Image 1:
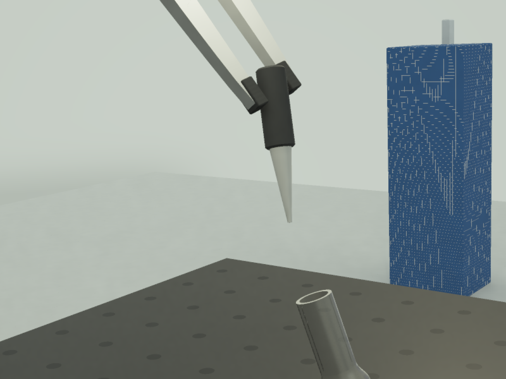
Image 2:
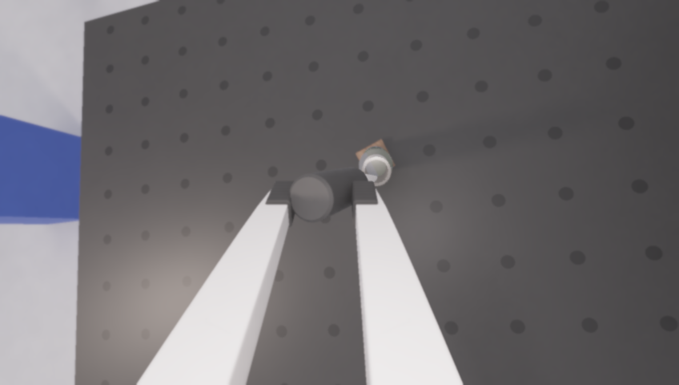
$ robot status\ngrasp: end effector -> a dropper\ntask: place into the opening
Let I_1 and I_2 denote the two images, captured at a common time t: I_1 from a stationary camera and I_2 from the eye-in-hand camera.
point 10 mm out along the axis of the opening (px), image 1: [307, 279]
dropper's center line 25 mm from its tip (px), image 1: [283, 174]
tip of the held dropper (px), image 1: [289, 222]
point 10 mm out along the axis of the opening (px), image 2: [376, 173]
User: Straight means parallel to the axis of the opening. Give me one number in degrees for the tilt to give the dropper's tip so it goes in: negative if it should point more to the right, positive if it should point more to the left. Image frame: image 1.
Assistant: -12°
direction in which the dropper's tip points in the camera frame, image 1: [0.12, 0.99, -0.07]
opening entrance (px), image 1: [313, 296]
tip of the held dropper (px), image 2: [375, 177]
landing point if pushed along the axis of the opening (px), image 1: [315, 296]
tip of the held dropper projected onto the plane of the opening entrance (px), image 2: [375, 170]
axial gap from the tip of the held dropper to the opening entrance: 4.12 cm
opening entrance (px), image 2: [376, 171]
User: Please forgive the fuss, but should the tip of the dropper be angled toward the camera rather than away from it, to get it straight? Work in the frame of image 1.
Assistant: No
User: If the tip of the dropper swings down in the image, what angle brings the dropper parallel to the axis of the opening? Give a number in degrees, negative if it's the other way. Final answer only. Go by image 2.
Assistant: -1
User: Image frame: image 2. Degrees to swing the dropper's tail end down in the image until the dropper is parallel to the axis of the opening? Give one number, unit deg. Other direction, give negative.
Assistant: 1
